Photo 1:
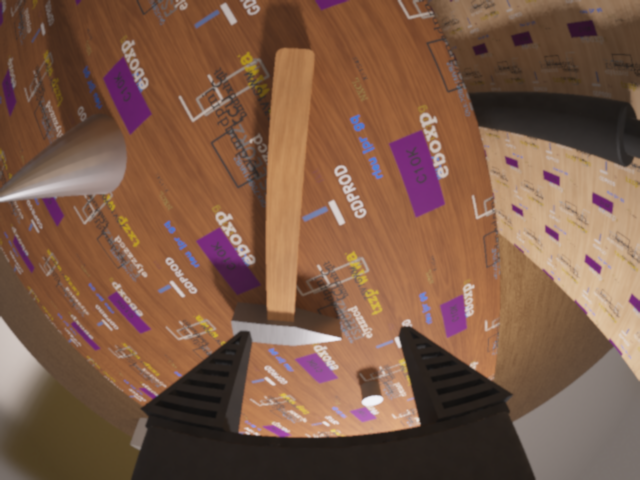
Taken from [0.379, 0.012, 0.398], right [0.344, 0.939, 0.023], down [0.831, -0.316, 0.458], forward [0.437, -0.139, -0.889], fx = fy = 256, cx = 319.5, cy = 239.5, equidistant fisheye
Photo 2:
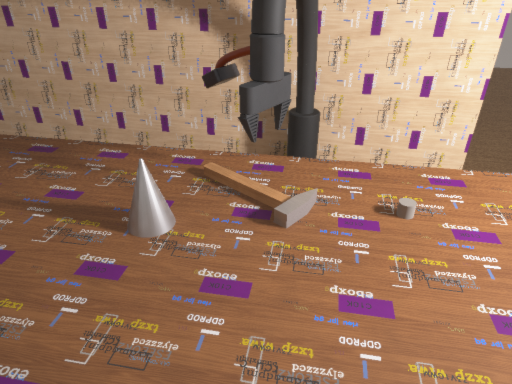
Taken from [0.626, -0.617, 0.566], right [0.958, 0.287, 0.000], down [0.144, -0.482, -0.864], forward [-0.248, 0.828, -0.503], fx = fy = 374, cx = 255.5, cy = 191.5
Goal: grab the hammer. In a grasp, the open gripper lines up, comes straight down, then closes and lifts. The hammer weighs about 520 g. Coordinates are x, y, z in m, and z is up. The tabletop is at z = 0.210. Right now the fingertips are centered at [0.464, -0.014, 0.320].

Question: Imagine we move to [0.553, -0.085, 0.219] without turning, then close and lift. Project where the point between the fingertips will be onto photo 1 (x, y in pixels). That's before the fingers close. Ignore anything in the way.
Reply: [285, 331]

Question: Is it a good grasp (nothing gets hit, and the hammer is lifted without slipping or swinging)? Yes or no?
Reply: No

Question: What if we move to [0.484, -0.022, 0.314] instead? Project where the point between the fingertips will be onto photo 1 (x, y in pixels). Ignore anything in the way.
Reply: [324, 354]

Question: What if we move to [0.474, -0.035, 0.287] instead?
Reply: [296, 314]
